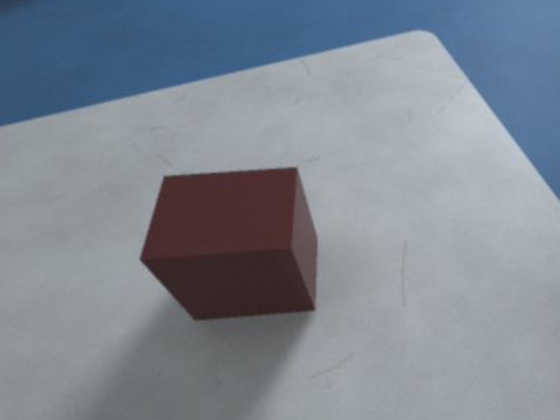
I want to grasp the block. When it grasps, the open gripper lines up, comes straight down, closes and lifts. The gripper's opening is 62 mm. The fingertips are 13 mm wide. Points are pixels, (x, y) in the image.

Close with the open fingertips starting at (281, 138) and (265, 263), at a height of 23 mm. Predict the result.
A finger hits the block on the way in.
